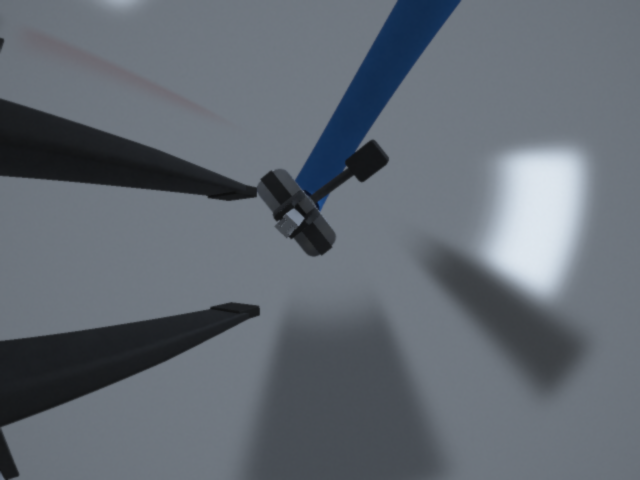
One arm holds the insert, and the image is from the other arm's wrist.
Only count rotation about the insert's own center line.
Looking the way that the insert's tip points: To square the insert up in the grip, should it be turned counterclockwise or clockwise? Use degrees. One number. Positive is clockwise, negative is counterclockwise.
-8
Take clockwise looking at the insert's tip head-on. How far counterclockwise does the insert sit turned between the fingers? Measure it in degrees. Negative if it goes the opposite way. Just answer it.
+8
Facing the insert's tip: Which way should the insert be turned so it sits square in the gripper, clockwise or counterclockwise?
clockwise
